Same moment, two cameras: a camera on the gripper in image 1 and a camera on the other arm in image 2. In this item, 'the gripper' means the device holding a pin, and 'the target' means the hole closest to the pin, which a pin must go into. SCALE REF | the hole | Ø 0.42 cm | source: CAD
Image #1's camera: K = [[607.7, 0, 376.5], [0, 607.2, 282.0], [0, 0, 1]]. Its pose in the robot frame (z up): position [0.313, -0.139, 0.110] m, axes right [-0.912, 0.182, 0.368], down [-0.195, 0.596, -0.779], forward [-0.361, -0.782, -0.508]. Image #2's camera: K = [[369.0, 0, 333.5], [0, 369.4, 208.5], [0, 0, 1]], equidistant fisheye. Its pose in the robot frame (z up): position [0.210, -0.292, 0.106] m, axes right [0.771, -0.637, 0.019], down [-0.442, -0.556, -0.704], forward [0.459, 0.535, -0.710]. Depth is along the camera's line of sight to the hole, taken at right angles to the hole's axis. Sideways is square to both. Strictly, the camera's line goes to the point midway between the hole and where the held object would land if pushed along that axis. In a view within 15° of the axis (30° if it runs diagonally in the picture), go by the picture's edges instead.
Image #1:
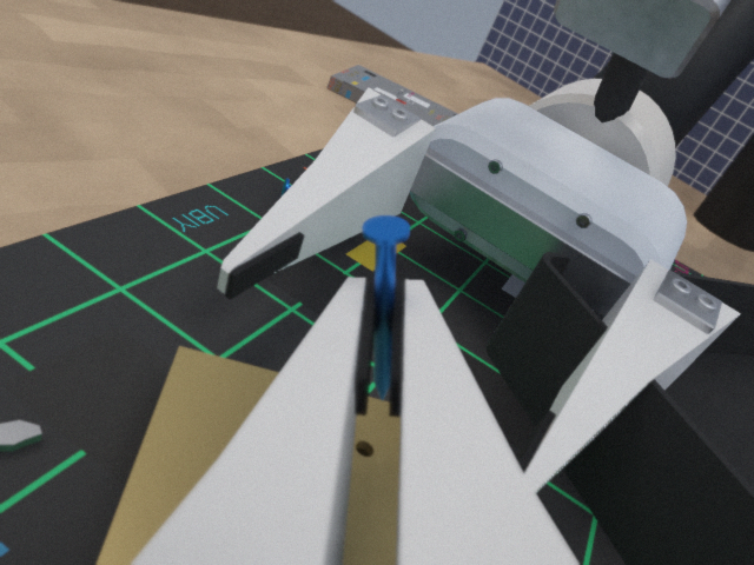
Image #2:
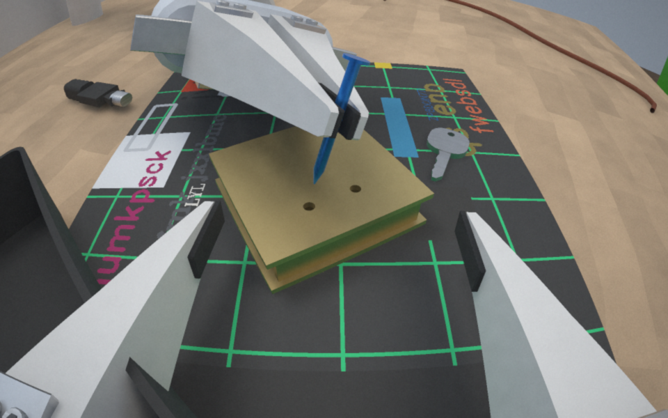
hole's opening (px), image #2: (309, 206)
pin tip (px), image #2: (314, 183)
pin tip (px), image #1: (382, 399)
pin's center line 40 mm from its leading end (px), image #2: (355, 62)
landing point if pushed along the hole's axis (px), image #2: (314, 210)

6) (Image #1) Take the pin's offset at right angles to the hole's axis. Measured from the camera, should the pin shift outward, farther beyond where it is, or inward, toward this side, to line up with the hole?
Inward
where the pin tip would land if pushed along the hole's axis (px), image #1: (361, 437)

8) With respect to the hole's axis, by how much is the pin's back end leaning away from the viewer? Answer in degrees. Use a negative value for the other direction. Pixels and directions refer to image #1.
-11
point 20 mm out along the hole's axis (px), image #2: (307, 159)
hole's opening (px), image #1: (364, 448)
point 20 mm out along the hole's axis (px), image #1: (401, 383)
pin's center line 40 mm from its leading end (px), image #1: (386, 234)

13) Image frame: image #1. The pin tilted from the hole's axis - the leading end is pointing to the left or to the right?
right

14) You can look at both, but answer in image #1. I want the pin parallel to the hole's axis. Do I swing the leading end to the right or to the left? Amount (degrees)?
left, 18°
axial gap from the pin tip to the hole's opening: 12.1 mm
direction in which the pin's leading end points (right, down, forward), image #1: [-0.01, 0.80, 0.60]

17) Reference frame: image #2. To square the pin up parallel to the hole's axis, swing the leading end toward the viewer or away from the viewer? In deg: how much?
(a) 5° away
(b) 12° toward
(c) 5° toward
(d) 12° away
d

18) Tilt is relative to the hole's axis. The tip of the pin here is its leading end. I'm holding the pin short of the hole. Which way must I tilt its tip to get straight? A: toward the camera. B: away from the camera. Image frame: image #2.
B

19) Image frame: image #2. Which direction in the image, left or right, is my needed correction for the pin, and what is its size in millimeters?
Left, 1.9 mm

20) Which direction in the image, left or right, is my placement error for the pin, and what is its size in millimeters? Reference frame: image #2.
Right, 1.9 mm
